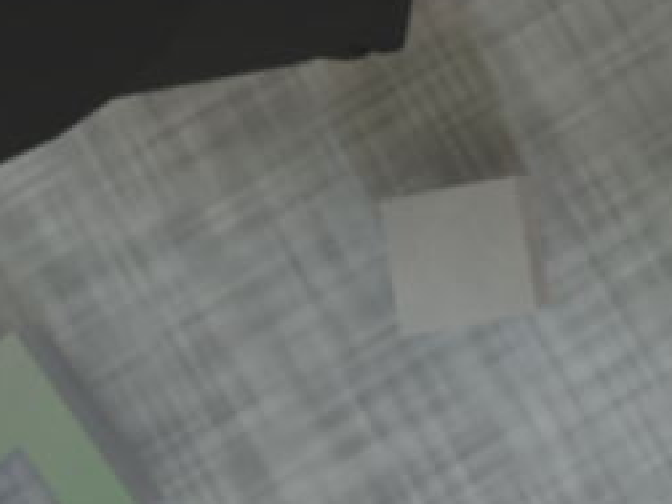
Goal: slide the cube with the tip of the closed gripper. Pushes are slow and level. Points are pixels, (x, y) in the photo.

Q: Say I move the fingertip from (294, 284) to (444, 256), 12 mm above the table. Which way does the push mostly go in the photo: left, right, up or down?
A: right

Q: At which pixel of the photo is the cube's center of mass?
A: (469, 252)

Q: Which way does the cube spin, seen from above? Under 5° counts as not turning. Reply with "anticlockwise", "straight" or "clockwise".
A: straight
